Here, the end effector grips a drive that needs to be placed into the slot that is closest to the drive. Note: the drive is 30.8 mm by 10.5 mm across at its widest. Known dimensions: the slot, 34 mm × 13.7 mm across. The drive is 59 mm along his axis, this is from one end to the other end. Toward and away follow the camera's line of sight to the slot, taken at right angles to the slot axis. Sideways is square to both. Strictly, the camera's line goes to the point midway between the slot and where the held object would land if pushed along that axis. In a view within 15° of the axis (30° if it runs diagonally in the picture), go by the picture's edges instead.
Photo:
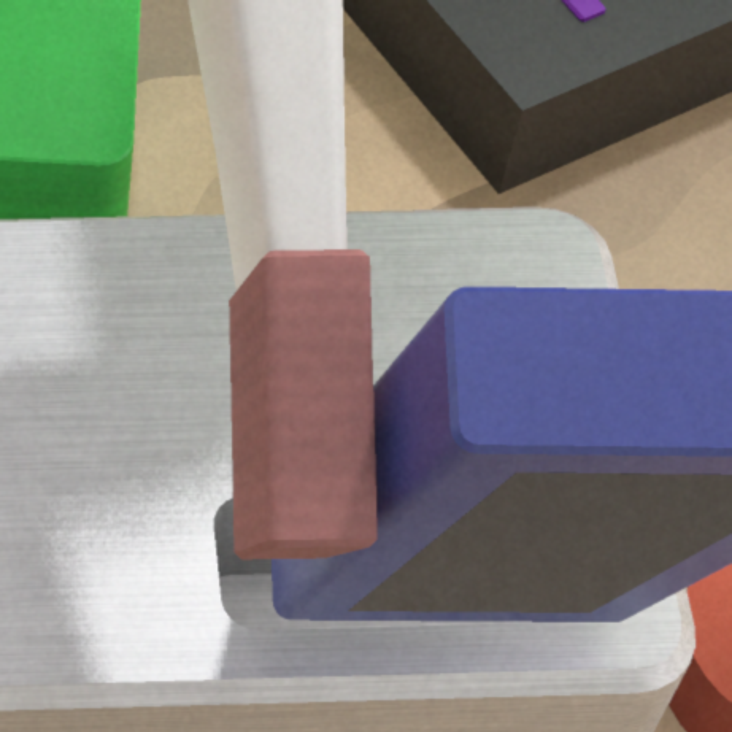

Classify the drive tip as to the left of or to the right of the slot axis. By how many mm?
Right, 3.2 mm
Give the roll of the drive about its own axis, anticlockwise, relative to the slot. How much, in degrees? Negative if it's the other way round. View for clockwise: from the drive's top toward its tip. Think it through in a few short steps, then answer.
Across its tip, its midline runs from (447, 505) to (453, 617)
Matched to the slot, that would run from (446, 505) to (453, 617)
So it's rolled about 1° clockwise
Answer: -1
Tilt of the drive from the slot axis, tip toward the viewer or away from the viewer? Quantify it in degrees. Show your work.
Tip at (450, 560)
50 mm back along its center line: (650, 407)
If it were straight, that would be at (575, 177)
The difference has a component of 171.6 px toward the viewer
At about 11.82 px/mm, that's 171.6 / 11.82 = 14.5 mm
Its top leans asin(14.5 / 50) = 17° that way, so its tip points away from the viewer
Answer: Away, 17 deg
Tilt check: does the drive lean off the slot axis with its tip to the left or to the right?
Left
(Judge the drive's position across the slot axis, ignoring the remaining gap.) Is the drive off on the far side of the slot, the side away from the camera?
No
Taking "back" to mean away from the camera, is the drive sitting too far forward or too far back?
too far forward
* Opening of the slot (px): (411, 557)
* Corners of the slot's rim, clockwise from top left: (210, 495), (592, 485), (619, 620), (223, 631)
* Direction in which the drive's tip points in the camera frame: [-0.06, 0.23, 0.97]
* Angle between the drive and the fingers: 81 deg
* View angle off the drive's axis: 19 deg
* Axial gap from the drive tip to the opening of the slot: 4.8 mm
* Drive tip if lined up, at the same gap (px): (420, 528)
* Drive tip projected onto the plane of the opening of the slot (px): (440, 589)
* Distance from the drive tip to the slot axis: 3.9 mm
